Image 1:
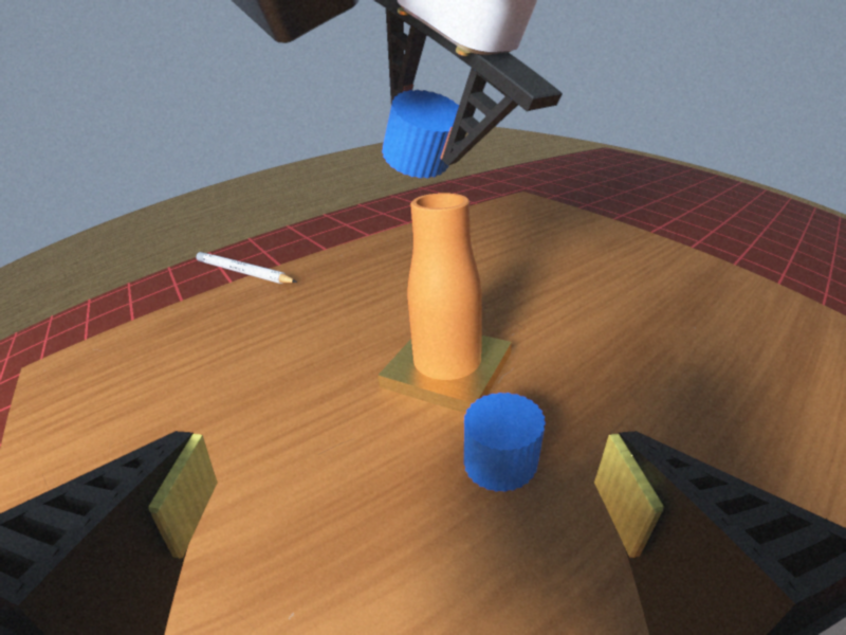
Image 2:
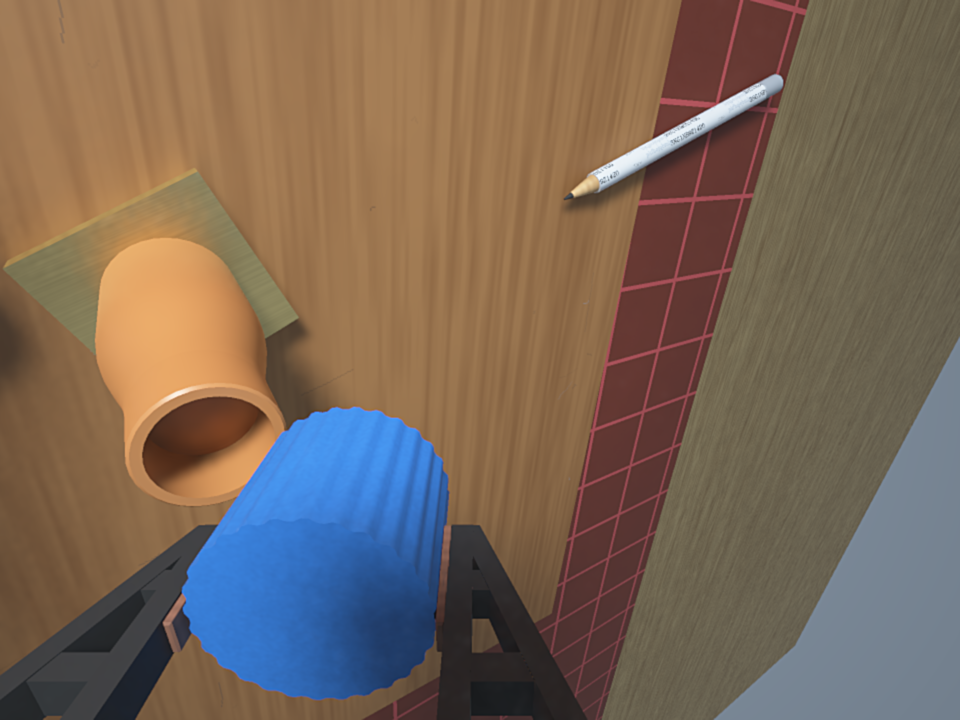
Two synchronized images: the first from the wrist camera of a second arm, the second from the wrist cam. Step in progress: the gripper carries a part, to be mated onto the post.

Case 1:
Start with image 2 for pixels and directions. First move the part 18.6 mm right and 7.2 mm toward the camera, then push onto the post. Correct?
Not yet. That move goes the wrong way. Swing the part's tail end 31.0° right and 10.7° away from the camera, pivoting on its leading end. Move the part 18.6 mm left and 7.2 mm toward the camera. Then push it straight on.
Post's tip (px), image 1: (439, 200)
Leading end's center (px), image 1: (416, 154)
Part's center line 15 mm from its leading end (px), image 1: (423, 129)
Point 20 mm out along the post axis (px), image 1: (437, 155)
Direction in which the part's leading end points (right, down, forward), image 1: [-0.20, 0.49, 0.85]
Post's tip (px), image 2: (212, 448)
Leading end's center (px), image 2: (357, 487)
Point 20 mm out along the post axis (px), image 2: (232, 522)
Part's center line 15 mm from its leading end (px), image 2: (334, 553)
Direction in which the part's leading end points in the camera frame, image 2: [0.00, -0.40, 0.92]
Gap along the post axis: 17.5 mm
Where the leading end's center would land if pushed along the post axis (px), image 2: (326, 434)
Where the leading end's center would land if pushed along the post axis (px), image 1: (419, 191)
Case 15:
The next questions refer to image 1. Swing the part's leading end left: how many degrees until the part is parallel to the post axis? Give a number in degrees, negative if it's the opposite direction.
-15.9
